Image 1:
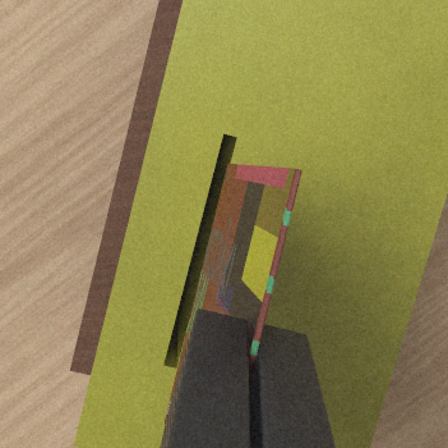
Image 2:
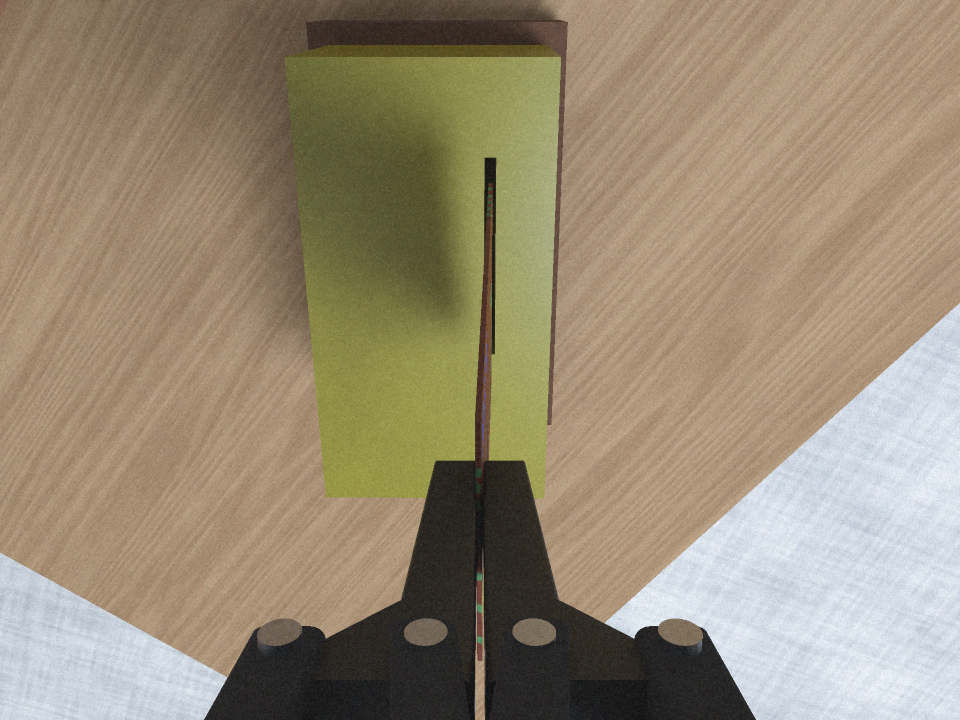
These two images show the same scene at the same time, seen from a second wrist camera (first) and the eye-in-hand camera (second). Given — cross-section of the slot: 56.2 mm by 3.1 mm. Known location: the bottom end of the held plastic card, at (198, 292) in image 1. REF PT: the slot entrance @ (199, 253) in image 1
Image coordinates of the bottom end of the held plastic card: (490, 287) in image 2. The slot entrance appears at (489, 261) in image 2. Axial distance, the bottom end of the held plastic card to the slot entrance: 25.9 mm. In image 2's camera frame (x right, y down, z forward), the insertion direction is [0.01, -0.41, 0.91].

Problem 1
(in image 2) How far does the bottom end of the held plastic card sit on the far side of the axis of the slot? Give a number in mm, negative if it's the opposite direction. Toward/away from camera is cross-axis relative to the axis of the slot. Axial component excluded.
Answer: -1.3

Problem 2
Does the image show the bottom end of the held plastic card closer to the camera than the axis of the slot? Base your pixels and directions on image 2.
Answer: yes

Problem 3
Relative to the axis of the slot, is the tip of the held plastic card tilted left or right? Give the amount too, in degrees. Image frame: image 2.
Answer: right, 1°
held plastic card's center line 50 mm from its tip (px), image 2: (484, 413)
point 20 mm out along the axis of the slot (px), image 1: (200, 278)
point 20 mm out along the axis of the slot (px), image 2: (489, 284)
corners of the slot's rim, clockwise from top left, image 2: (484, 157), (496, 157), (494, 354), (484, 354)
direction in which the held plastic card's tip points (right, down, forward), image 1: [-0.10, -0.03, 0.99]
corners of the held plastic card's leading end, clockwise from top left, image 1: (226, 170), (230, 171), (170, 415), (166, 414)
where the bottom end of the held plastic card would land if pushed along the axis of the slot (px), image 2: (490, 256)
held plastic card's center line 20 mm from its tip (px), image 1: (205, 307)

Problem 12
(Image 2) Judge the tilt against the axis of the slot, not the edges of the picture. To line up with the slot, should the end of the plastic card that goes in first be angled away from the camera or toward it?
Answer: away
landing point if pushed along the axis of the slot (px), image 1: (197, 258)

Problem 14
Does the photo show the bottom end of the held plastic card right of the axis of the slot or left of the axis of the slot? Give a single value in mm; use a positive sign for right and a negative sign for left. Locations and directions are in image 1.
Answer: -0.4

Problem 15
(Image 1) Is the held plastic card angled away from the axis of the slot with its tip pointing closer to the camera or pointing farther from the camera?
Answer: farther

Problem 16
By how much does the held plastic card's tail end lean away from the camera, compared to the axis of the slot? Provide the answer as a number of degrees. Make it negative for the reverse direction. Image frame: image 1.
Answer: -10

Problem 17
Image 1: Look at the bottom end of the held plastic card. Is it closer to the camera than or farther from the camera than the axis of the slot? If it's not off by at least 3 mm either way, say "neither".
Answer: neither

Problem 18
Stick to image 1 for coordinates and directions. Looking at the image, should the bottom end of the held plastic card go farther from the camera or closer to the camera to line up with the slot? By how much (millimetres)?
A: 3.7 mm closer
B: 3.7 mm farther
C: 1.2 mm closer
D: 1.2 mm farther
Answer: C
